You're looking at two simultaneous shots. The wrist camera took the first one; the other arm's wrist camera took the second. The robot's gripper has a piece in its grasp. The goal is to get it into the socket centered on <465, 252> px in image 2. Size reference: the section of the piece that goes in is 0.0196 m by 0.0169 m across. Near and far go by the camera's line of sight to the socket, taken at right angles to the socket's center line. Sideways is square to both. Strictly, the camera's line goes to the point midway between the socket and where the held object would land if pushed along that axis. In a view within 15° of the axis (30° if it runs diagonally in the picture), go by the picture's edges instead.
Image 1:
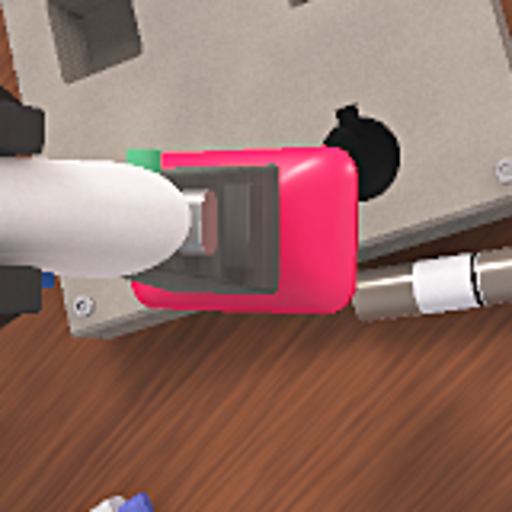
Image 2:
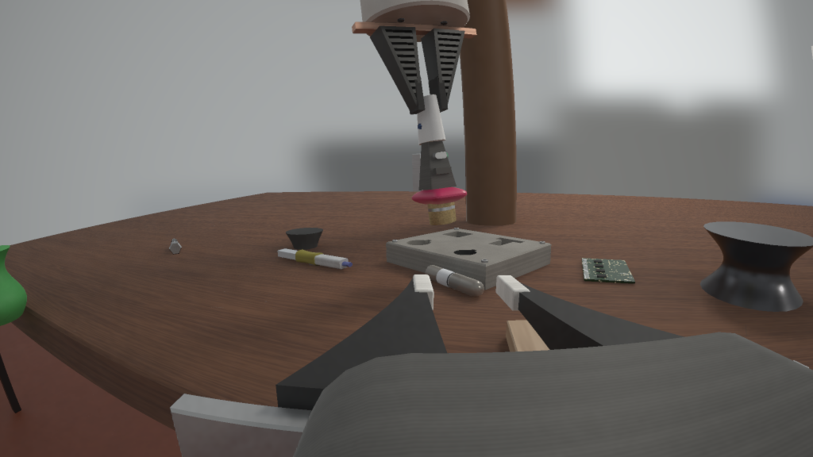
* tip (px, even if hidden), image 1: (293, 234)
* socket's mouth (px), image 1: (359, 159)
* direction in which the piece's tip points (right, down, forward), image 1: [0.44, 0.00, 0.90]
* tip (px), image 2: (441, 223)
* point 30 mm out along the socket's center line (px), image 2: (465, 212)
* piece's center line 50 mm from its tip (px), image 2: (433, 153)
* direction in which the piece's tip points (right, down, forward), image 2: [0.12, 0.99, 0.12]
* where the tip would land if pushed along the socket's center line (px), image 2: (441, 254)
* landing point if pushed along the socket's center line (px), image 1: (335, 245)

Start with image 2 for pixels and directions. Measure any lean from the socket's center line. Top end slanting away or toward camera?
away

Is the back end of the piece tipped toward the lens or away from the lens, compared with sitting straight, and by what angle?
Away from the lens, 2.9°

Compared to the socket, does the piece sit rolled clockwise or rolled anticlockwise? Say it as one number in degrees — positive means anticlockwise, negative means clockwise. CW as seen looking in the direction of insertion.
-17.1

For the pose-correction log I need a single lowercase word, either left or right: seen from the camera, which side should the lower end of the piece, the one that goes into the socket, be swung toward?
left

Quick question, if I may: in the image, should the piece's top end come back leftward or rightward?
It should come back 5.9° rightward.

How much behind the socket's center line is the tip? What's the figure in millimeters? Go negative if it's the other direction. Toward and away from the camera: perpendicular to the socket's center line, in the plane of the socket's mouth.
-5

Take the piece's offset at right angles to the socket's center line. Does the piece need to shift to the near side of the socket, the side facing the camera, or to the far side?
far

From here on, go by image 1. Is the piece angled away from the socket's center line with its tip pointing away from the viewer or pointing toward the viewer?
toward
